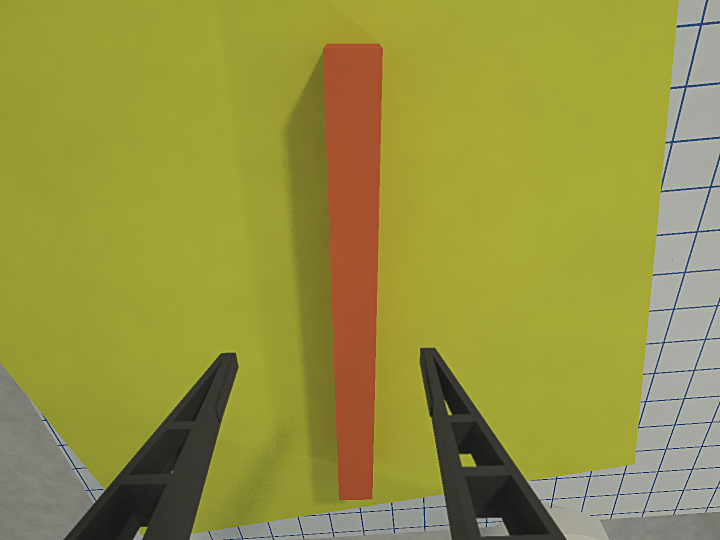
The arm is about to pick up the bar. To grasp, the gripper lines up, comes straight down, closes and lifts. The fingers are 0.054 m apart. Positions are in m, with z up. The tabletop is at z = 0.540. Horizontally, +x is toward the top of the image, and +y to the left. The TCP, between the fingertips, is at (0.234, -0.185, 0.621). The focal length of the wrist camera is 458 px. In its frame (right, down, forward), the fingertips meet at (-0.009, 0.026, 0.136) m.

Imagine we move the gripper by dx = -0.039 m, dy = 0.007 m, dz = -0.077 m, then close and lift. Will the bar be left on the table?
No

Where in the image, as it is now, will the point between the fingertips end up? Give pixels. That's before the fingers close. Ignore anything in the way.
(323, 314)

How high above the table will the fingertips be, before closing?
0.004 m

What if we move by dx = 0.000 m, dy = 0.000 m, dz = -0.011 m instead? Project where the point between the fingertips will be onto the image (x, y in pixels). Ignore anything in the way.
(330, 333)

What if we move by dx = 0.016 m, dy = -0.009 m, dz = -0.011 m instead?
(357, 289)

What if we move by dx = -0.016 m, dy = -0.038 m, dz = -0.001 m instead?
(451, 393)

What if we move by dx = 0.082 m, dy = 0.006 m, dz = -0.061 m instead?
(310, 34)

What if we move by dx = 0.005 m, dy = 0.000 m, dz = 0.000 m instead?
(328, 344)

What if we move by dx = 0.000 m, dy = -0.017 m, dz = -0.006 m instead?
(384, 344)

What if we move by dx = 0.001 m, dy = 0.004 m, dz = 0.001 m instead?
(313, 358)

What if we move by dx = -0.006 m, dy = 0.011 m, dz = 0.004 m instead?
(292, 382)
